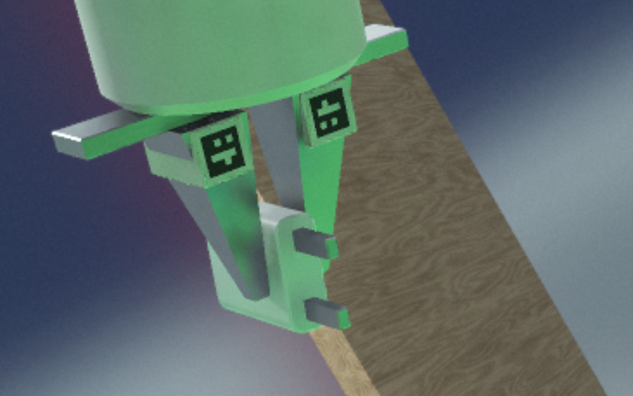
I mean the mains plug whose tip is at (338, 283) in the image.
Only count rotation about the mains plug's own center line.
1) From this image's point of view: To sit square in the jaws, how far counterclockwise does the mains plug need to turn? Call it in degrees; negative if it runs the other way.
5
